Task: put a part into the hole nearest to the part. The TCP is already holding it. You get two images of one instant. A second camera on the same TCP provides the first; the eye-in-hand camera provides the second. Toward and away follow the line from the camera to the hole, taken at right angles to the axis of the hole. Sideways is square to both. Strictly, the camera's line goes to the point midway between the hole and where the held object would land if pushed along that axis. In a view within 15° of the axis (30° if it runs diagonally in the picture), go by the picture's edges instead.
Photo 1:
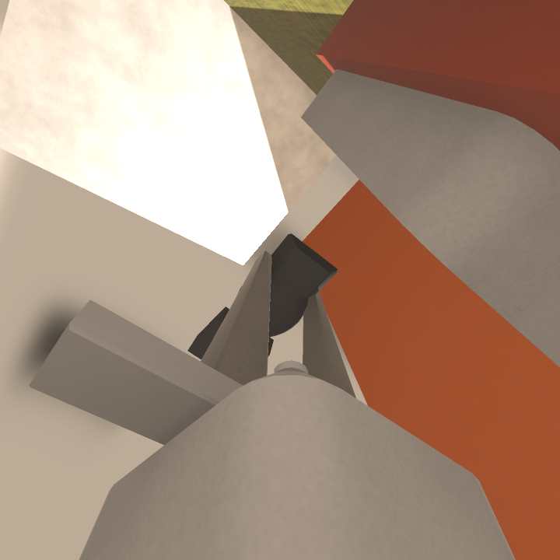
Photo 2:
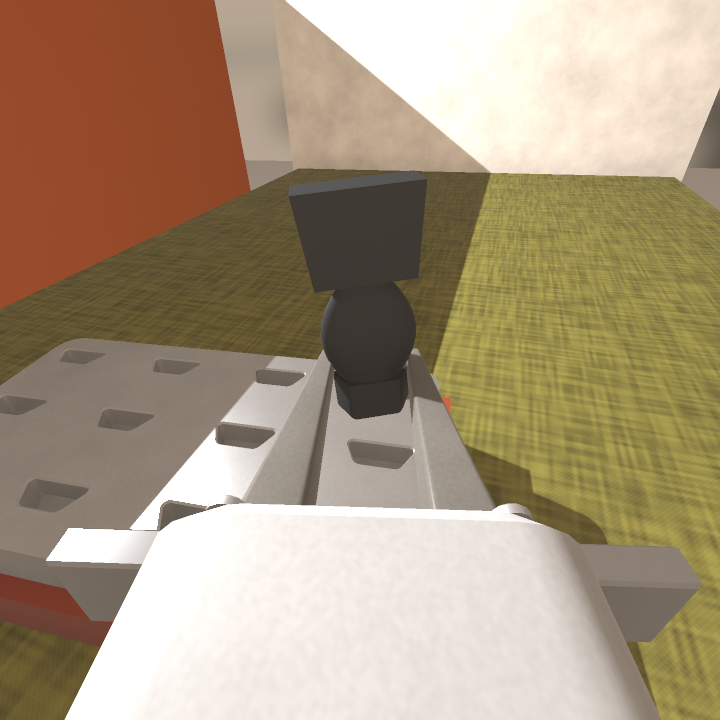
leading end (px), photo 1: (313,255)
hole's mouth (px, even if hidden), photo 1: (369,184)
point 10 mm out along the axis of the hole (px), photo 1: (346,208)
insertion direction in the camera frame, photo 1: [0.63, -0.66, -0.41]
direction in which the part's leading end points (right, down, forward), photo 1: [0.59, -0.68, -0.44]
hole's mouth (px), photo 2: (379,454)
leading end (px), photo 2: (375,407)
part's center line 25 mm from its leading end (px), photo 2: (369,336)
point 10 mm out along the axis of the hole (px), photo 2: (378,434)
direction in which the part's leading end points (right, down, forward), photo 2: [0.09, 0.82, 0.57]
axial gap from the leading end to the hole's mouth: 27.6 mm
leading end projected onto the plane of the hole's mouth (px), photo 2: (376,467)
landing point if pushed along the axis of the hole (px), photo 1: (376,191)
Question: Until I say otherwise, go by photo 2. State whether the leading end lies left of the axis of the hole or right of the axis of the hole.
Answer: left
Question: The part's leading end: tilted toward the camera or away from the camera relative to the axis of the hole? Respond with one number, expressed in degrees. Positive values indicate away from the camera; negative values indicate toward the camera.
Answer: -1
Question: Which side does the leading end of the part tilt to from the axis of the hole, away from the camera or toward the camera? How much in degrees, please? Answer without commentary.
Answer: 1 degree toward
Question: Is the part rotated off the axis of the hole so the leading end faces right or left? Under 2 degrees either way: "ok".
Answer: right
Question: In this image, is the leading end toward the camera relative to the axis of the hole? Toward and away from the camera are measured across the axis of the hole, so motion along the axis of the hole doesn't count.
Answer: yes
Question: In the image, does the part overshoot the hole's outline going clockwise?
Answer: No.
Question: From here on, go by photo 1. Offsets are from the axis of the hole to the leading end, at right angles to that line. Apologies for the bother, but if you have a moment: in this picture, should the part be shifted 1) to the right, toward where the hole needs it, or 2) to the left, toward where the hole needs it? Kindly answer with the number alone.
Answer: 2
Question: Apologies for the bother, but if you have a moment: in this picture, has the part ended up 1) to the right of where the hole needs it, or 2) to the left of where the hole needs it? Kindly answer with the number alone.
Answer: 1
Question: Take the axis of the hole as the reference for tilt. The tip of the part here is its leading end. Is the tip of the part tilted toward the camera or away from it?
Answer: toward
